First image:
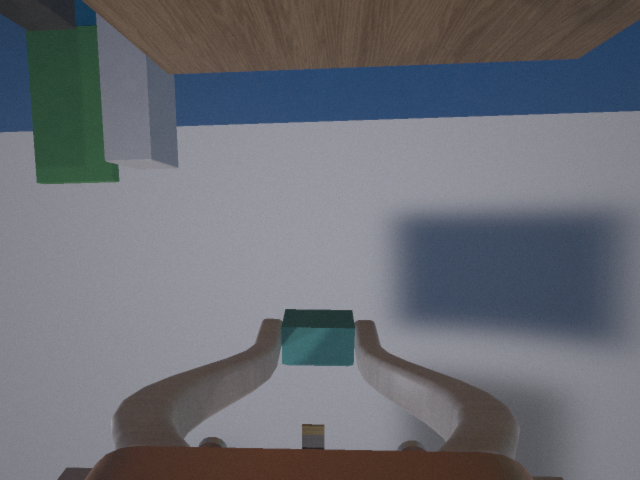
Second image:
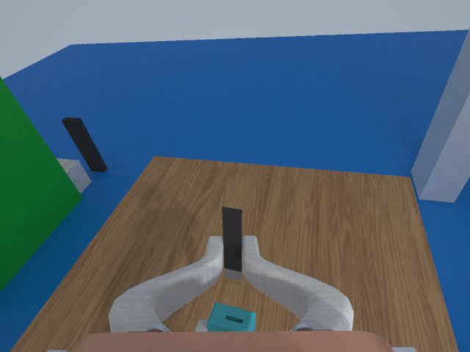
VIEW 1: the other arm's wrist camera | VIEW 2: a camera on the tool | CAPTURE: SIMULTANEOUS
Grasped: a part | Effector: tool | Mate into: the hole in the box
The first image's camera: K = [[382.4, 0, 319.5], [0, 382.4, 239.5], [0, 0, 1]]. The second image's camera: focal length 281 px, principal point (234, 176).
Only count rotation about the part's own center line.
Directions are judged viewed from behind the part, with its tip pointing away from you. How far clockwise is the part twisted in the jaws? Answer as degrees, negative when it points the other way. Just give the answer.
16
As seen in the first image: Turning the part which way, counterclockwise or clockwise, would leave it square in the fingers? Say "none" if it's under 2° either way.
Clockwise
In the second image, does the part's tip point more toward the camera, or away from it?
Away
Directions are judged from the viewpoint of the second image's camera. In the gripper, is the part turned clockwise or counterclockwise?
Clockwise
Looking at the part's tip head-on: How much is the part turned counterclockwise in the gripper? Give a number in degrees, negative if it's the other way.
16
